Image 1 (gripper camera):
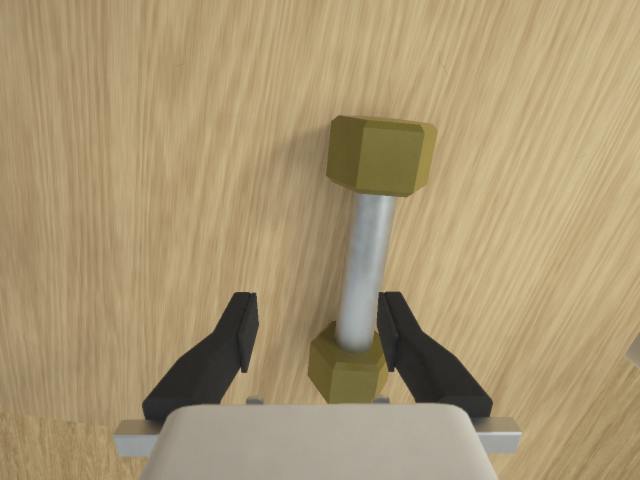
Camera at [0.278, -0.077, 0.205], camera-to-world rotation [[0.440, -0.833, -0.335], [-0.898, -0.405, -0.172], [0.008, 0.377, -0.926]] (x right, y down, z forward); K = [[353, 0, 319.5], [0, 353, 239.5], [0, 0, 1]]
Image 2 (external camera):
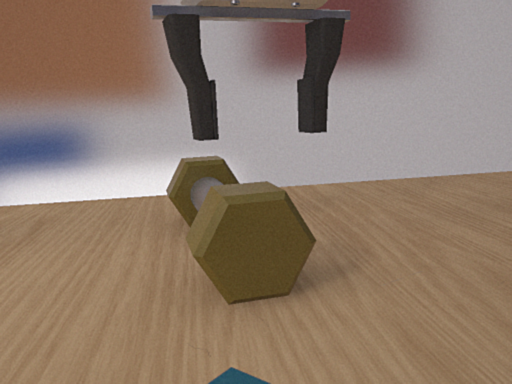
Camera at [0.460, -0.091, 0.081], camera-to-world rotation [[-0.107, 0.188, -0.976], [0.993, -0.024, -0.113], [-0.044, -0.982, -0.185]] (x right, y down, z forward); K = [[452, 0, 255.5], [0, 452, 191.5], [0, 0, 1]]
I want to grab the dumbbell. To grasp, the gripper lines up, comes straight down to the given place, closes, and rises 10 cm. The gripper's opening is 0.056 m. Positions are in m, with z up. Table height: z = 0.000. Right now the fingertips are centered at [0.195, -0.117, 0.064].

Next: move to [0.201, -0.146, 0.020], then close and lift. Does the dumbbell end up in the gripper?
Yes.

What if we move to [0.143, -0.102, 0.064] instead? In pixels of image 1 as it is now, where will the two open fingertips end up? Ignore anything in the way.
[191, 376] and [301, 375]

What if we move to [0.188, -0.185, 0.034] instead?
[369, 332] and [464, 331]

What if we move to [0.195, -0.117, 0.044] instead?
[263, 287] and [371, 287]

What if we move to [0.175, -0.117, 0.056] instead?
[245, 329] and [355, 329]

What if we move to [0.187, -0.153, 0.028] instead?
[318, 307] and [413, 306]

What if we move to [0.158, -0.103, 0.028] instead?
[221, 314] and [316, 313]

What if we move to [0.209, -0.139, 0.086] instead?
[311, 331] and [448, 330]
